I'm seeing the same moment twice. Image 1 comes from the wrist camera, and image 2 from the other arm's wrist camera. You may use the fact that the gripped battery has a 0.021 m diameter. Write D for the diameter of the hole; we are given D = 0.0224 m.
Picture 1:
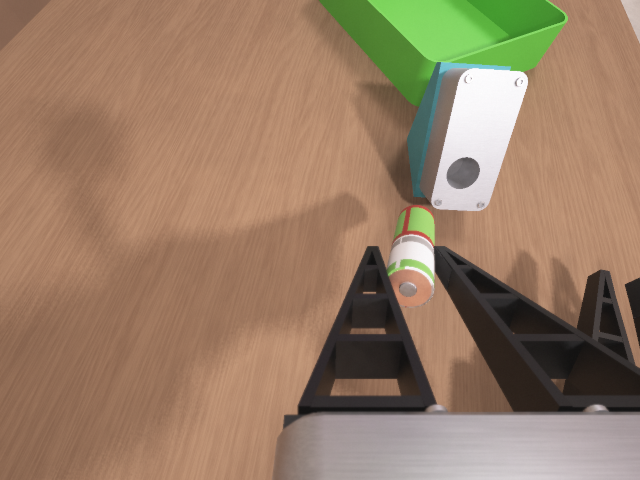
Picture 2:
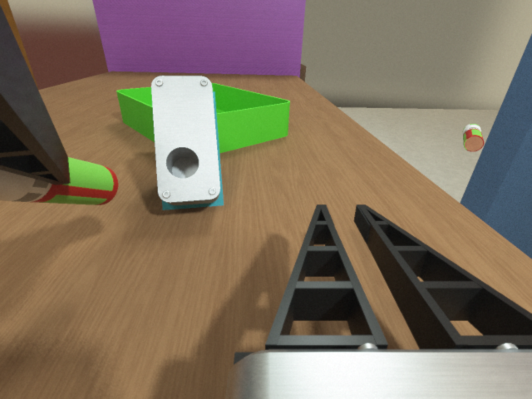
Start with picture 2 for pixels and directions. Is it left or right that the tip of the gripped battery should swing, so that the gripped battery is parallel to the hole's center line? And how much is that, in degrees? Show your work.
Tip at (100, 185)
50 mm back along its center line: (2, 171)
If it were straight, that would be at (45, 165)
The difference has a component of 46.5 px left
At about 3.19 px/mm, that's 46.5 / 3.19 = 14.6 mm
Its back end leans asin(14.6 / 50) = 17° that way, so its tip points right
Final answer: left, 17°
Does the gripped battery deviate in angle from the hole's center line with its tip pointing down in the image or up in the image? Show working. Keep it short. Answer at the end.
Tip at (100, 185)
50 mm back along its center line: (2, 171)
If it were straight, that would be at (45, 165)
The difference has a component of 5.9 px down in the image
At about 2.78 px/mm, that's 5.9 / 2.78 = 2.1 mm
Its back end leans asin(2.1 / 50) = 2° that way, so its tip points up in the image
Final answer: up
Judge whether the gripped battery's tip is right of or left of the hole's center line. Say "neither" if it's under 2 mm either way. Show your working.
Tip at (100, 185), hole at (182, 162)
Gap along the axis ≈ 40.2 mm
Pushed straight in, it lands at (123, 194)
Its miss has a component of 57.7 px left
Scale that way ≈ 1.54 px/mm
Offset = 57.7 / 1.54 = 37.5 mm
Final answer: left
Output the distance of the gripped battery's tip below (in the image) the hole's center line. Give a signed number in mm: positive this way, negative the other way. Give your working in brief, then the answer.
Tip at (100, 185), hole at (182, 162)
Gap along the axis ≈ 40.2 mm
Pushed straight in, it lands at (123, 194)
Its miss has a component of 33.1 px down in the image
Scale that way ≈ 1.45 px/mm
Offset = 33.1 / 1.45 = 22.8 mm
Final answer: 22.8
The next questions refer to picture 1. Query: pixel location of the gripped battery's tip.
(415, 221)
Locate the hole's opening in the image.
(463, 173)
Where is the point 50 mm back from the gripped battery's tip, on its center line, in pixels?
(410, 263)
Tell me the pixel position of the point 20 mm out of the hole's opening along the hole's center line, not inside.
(475, 182)
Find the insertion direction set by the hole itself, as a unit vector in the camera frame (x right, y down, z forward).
[0.00, -0.48, 0.88]
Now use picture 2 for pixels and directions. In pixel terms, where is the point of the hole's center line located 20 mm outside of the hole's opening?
(179, 155)
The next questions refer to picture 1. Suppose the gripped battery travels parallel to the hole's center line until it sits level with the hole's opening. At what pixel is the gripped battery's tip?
(401, 196)
